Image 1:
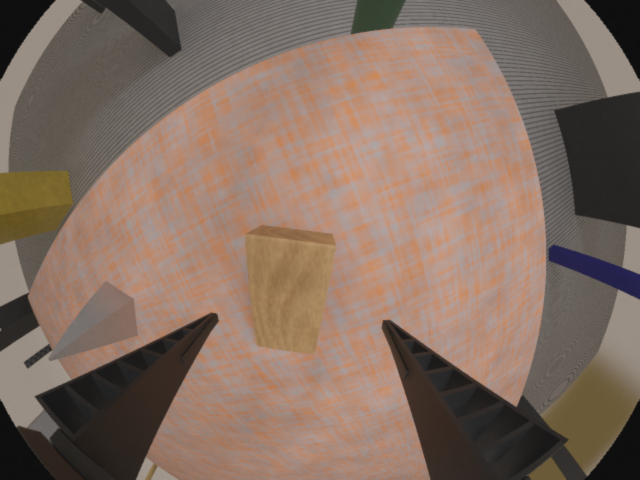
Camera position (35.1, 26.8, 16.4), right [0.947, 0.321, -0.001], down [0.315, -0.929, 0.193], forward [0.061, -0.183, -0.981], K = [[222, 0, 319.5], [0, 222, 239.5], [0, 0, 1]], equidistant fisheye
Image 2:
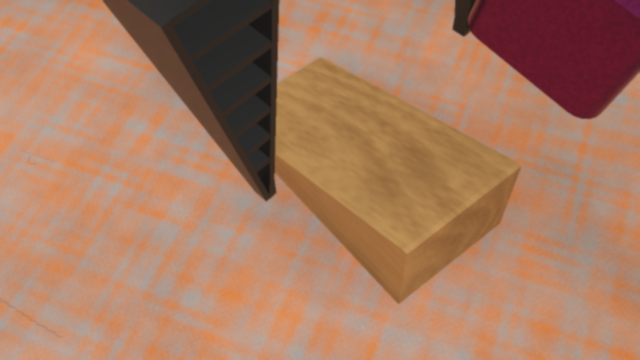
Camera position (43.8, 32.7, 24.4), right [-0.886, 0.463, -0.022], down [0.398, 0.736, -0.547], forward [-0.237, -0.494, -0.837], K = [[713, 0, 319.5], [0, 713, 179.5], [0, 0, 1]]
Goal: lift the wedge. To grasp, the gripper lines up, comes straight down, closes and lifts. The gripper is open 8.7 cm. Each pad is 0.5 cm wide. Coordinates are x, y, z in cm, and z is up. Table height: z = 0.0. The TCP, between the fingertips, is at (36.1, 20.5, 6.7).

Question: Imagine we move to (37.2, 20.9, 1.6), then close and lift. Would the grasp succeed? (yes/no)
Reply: no

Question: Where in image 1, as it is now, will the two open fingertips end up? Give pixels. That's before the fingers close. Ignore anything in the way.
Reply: (261, 284) and (380, 286)

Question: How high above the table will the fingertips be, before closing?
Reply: 1.6 cm

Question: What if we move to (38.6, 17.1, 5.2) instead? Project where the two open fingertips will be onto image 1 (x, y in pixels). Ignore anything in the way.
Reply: (256, 358) and (386, 359)

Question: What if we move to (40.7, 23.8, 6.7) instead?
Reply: (319, 294) and (472, 289)

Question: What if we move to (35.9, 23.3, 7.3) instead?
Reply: (217, 275) and (405, 280)

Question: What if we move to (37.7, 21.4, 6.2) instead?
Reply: (251, 310) and (411, 311)

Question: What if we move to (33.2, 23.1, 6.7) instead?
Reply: (178, 257) and (348, 264)

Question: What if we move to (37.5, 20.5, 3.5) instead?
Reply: (257, 301) and (388, 303)

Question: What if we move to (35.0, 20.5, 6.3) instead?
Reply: (204, 307) and (362, 316)
